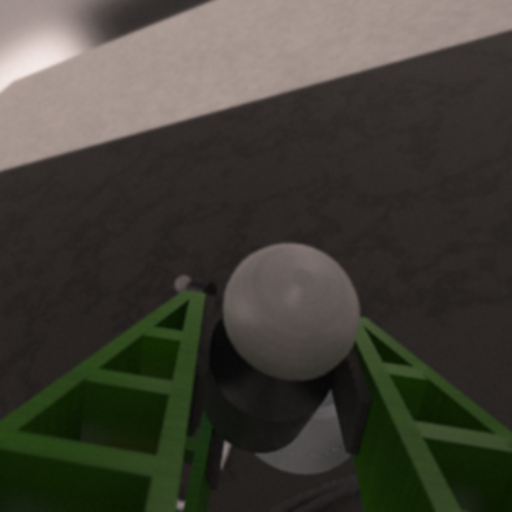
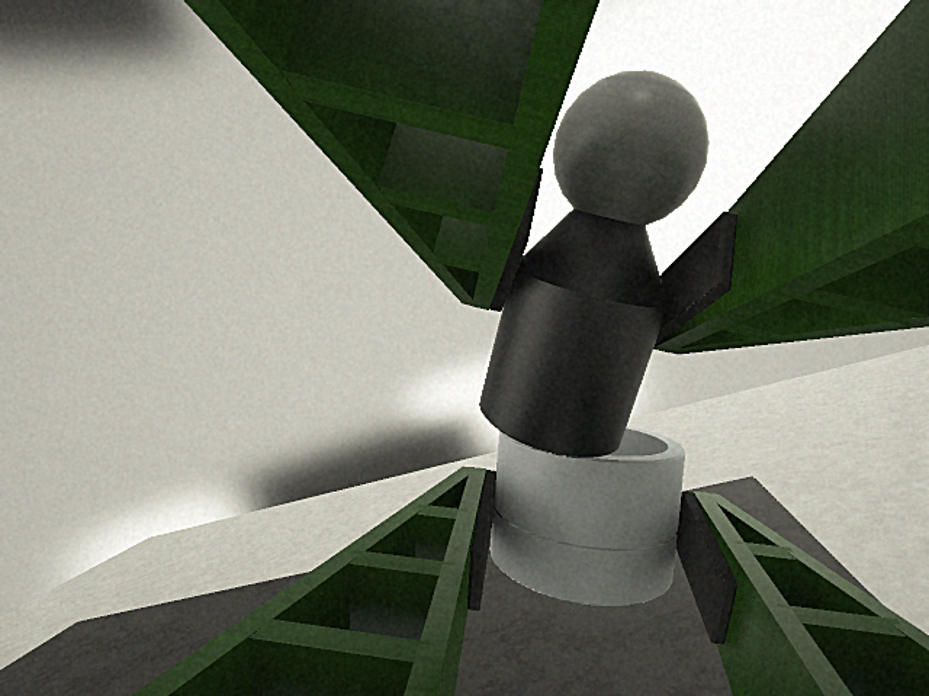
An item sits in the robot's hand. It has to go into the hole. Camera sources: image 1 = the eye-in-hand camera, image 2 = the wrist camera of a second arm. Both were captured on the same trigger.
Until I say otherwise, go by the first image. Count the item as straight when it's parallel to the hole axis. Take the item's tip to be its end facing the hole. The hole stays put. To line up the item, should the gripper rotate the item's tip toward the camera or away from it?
Rotate the tip 13° toward the camera.
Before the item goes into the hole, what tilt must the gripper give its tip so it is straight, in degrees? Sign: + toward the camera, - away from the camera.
+13°
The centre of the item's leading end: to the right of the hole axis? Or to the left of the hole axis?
left
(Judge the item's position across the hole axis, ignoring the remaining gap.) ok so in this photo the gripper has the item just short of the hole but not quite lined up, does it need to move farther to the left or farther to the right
farther to the right
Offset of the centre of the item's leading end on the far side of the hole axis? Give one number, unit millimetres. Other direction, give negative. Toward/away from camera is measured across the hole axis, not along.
-14.7
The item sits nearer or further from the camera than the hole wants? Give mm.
Nearer, 14.7 mm.
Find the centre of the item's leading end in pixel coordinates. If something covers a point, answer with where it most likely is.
[254, 396]
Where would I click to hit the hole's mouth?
[299, 355]
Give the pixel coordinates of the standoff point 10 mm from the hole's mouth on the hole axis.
[300, 329]
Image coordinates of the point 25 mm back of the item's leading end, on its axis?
[272, 351]
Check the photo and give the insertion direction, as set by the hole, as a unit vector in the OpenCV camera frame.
[0.11, 0.80, 0.60]
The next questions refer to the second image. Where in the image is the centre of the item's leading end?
[548, 421]
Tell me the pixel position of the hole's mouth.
[589, 436]
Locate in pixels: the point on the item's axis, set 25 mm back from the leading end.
[593, 271]
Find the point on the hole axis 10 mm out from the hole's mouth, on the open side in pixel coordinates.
[594, 383]
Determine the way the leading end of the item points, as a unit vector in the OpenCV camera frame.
[-0.22, 0.93, 0.30]
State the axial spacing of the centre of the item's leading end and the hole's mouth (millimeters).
4.9
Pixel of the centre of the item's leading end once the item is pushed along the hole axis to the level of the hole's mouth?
[545, 451]
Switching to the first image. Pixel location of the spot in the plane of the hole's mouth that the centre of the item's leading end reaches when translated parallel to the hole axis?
[255, 408]
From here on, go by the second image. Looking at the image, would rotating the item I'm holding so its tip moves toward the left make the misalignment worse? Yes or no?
Yes
